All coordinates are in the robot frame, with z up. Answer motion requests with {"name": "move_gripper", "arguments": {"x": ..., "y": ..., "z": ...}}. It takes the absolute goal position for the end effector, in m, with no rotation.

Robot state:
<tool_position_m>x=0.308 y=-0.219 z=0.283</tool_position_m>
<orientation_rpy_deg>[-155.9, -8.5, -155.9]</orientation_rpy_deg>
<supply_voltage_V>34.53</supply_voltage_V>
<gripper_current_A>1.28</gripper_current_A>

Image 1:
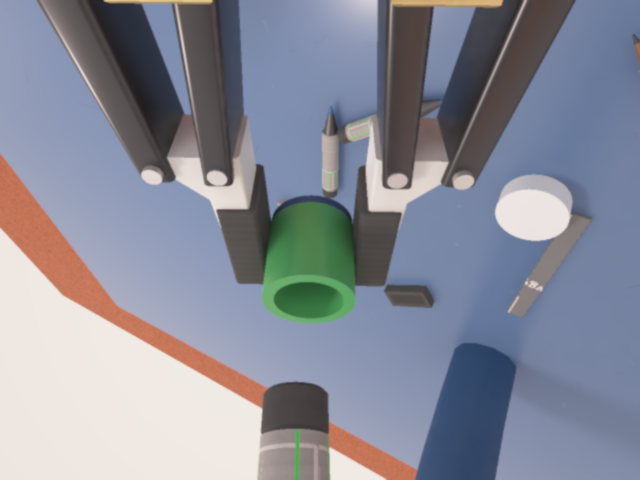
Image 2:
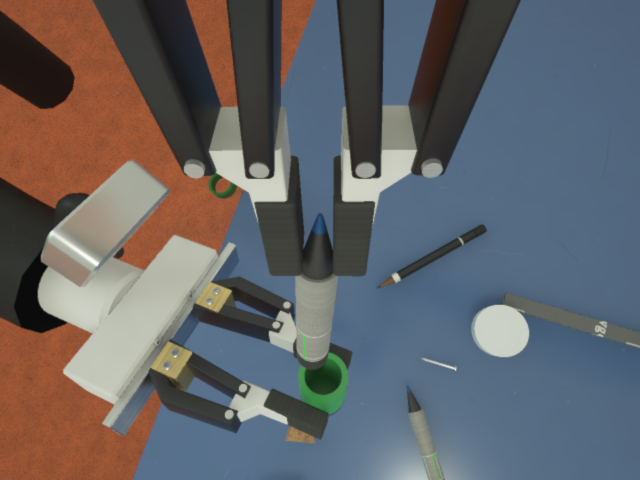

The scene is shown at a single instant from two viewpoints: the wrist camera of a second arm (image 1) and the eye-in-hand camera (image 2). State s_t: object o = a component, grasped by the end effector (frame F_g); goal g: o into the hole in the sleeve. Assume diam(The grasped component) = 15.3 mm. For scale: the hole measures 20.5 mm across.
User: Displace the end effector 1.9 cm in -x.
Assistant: {"name": "move_gripper", "arguments": {"x": 0.289, "y": -0.219, "z": 0.283}}
